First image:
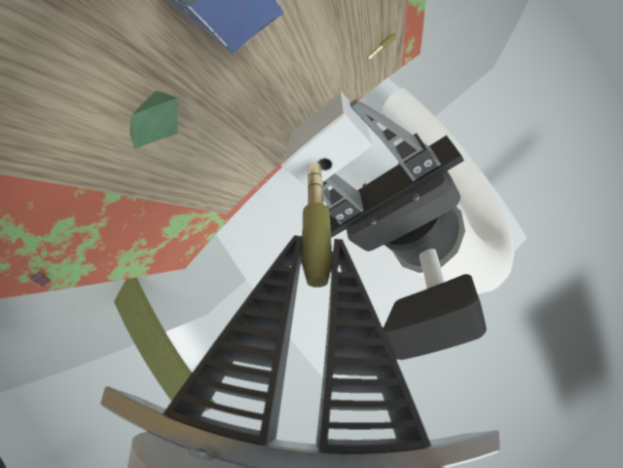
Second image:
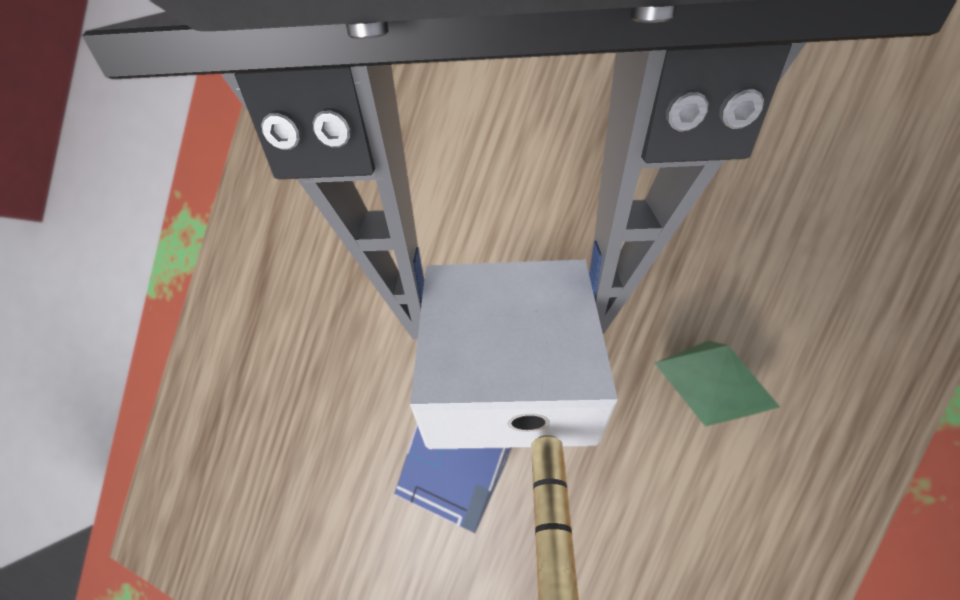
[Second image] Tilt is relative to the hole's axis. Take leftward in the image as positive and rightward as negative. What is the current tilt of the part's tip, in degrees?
-2°

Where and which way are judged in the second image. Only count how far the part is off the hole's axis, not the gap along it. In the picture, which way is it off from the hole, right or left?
right

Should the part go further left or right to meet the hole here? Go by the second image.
left

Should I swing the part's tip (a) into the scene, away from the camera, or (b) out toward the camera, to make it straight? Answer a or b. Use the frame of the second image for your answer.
b

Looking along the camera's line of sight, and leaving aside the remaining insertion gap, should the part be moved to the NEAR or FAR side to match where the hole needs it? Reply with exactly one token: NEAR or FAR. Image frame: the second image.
NEAR

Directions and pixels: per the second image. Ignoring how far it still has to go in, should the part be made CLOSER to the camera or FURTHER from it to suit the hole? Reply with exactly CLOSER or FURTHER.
CLOSER

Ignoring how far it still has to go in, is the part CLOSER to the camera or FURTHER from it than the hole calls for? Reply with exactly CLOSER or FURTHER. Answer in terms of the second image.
FURTHER
